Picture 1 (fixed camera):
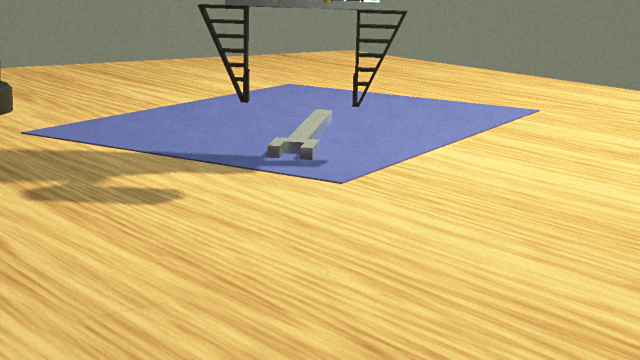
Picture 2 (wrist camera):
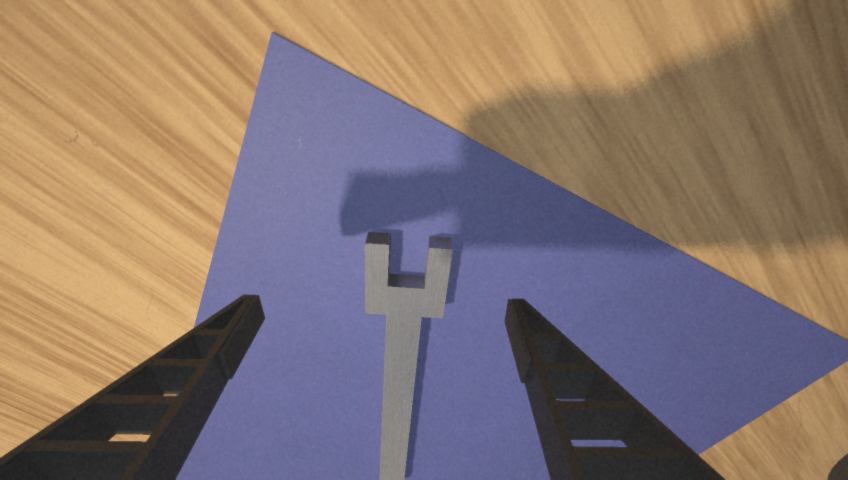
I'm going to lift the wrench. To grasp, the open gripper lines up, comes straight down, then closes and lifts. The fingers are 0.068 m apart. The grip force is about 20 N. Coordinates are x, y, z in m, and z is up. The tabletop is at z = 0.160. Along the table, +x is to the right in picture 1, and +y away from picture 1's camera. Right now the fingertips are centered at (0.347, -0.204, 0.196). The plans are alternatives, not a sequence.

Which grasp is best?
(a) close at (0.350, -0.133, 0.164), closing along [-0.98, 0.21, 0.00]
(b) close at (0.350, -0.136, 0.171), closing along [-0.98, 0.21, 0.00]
(a)
